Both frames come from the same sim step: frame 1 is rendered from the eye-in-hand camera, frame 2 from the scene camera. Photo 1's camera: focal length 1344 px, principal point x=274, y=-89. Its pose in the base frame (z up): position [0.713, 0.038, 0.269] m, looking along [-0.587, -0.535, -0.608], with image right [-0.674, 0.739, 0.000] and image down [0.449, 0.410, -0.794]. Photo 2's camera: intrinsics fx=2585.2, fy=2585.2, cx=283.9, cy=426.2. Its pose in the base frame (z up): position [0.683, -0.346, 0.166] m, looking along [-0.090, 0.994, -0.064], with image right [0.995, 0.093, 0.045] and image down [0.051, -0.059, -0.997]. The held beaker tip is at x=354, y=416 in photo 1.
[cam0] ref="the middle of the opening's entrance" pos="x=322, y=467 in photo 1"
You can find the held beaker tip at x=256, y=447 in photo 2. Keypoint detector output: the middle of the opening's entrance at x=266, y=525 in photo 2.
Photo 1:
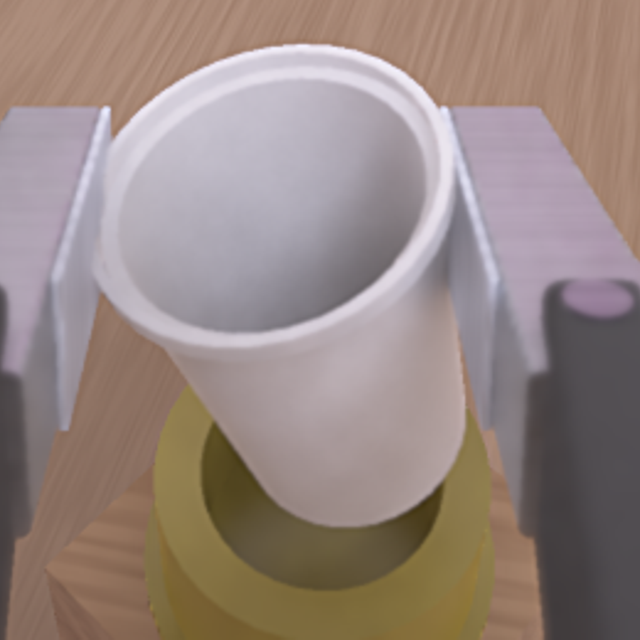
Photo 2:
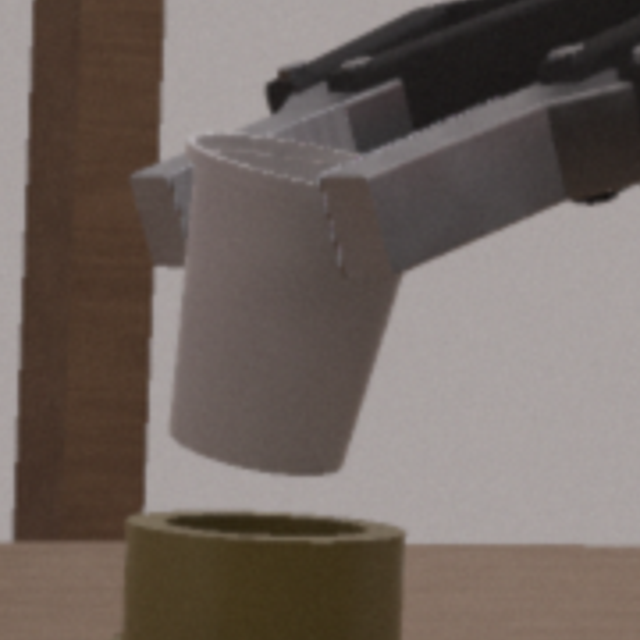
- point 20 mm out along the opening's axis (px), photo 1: x=326, y=359
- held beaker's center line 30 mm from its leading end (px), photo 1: x=286, y=238
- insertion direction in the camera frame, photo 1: [0.00, 0.79, 0.61]
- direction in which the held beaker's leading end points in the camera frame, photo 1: [0.24, 0.76, 0.60]
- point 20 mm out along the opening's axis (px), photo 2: x=273, y=372
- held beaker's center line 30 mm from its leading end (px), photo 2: x=301, y=226
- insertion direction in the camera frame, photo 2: [-0.04, 1.00, 0.06]
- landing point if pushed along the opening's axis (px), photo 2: x=252, y=522
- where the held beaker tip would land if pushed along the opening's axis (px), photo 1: x=350, y=468
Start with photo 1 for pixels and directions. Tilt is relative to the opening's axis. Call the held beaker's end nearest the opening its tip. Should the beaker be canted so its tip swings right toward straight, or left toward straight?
Left
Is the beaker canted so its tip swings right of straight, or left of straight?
Right
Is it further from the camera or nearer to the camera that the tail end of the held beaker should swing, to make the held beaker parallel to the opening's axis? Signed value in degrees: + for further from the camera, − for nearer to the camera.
2
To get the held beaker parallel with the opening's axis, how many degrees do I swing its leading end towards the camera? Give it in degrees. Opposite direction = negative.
2
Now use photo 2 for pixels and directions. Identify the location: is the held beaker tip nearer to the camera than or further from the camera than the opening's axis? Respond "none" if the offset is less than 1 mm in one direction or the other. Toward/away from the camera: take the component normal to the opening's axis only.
further
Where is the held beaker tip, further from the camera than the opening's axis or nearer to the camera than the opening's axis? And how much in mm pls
further, 3 mm
